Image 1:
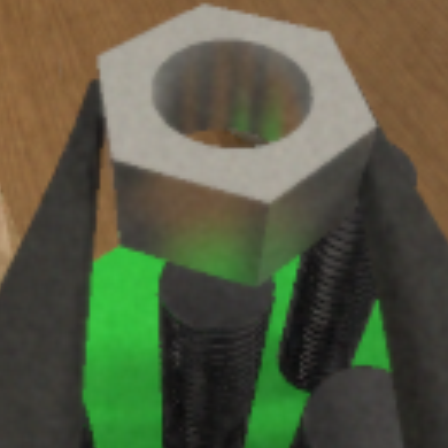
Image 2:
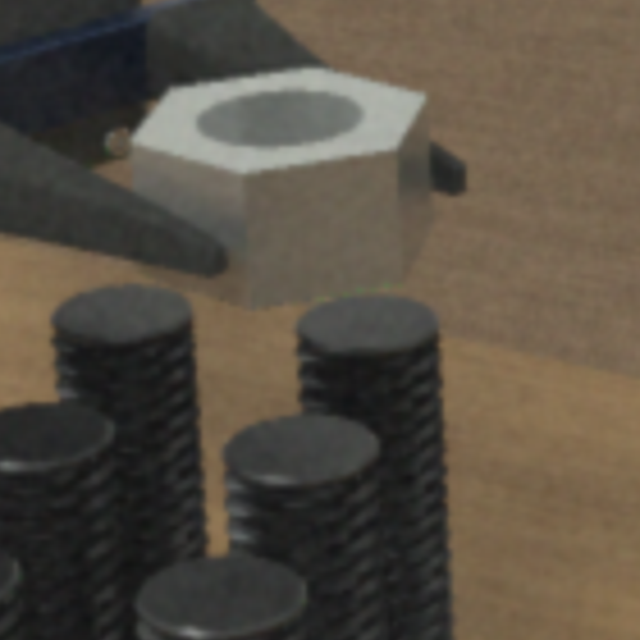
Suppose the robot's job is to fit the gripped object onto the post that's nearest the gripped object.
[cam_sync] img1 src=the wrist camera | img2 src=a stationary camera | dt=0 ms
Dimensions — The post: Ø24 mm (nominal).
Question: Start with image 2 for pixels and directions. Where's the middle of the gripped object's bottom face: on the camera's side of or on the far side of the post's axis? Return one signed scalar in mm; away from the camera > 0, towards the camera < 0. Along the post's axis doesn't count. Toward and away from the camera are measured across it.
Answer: 0.0
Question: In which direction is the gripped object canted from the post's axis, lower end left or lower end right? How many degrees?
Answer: 0 degrees
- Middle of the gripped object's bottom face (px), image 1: [225, 179]
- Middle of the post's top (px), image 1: [217, 281]
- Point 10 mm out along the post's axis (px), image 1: [219, 251]
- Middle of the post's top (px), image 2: [299, 445]
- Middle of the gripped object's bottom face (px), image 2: [288, 251]
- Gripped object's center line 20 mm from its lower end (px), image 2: [280, 120]
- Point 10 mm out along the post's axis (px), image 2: [296, 382]
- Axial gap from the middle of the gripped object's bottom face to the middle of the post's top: 30.5 mm
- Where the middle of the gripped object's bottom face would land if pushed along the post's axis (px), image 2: [299, 445]
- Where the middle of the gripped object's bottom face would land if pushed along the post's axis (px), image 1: [217, 281]
